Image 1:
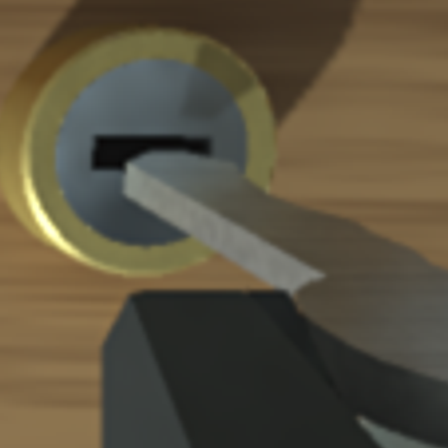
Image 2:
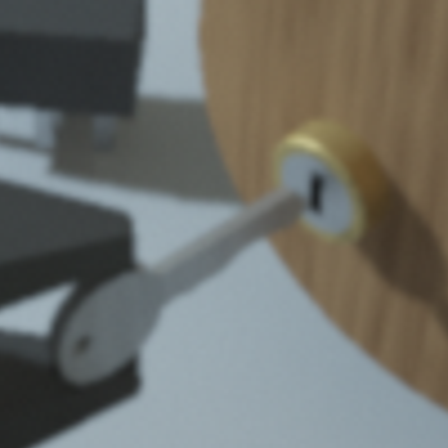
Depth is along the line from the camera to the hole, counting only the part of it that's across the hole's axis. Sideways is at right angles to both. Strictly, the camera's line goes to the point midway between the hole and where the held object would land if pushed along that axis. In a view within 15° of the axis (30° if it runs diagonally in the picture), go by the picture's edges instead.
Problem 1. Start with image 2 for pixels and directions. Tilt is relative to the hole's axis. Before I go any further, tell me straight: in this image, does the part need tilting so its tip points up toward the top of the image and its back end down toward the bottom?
Yes
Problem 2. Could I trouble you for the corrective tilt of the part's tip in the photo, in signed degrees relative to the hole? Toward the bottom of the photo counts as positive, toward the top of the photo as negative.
-5°
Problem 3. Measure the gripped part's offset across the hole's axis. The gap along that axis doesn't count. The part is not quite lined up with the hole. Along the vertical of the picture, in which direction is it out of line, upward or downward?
Upward
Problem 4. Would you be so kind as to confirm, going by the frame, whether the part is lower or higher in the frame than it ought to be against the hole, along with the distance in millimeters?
Higher, 0.6 mm
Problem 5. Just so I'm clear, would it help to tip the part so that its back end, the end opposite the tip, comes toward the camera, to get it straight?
Yes
